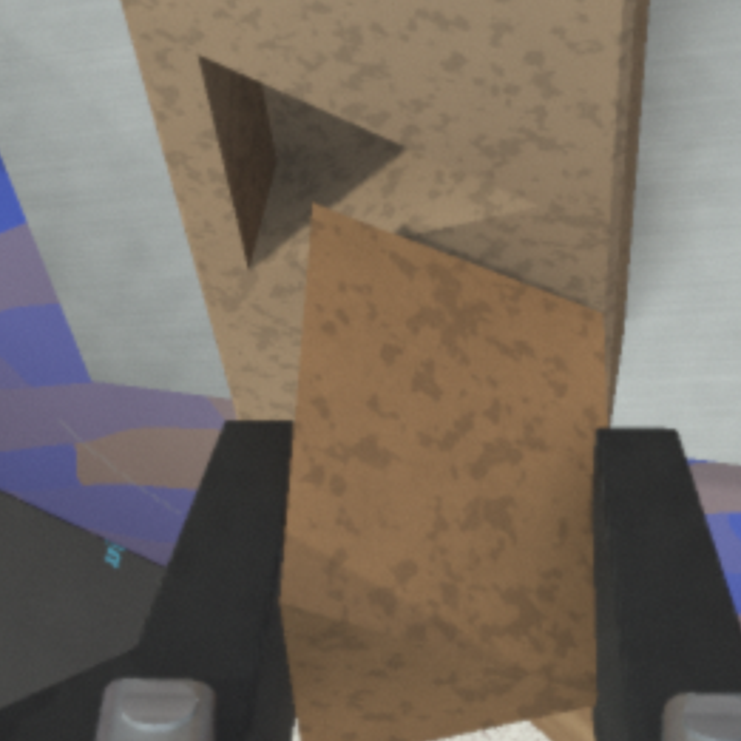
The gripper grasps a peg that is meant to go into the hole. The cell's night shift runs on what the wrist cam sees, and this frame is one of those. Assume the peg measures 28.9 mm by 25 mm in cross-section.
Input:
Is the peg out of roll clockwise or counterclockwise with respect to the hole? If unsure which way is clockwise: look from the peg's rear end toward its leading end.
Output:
clockwise
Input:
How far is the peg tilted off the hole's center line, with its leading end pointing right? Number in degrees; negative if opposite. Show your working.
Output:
Leading end at (415, 310)
30 mm back along its center line: (403, 609)
If it were straight, that would be at (351, 620)
The difference has a component of 47.0 px right
At about 12.42 px/mm, that's 47.0 / 12.42 = 3.8 mm
Its rear end leans asin(3.8 / 30) = 7° that way, so its leading end points left
=> -7
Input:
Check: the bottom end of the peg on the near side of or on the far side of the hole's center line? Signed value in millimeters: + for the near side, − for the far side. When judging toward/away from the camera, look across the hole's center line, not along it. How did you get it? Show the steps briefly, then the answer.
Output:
Leading end at (415, 310), hole at (327, 182)
Gap along the axis ≈ 3.4 mm
Pushed straight in, it lands at (421, 278)
Its miss has a component of 72.5 px to the far side
Scale that way ≈ 6.26 px/mm
Offset = 72.5 / 6.26 = 11.6 mm
=> -11.6
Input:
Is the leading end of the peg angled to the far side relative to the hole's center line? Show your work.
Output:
If it were straight, the peg would be seen about 59° from end-on
It's seen about 52° from end-on
Its rear end leans 59 - 52 = 7° to the near side, so its leading end points to the far side
=> yes
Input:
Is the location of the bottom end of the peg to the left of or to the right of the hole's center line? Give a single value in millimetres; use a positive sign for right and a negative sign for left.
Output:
9.8
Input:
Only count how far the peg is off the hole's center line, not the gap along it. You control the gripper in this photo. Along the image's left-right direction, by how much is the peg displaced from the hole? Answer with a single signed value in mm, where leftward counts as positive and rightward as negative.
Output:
-9.8 mm
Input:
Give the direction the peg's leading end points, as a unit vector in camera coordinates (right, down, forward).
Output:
[0.04, -0.81, 0.59]
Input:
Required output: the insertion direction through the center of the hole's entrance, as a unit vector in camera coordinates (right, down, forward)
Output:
[0.18, -0.85, 0.49]
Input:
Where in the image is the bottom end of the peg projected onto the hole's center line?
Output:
(319, 216)
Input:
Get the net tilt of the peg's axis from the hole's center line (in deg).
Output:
10
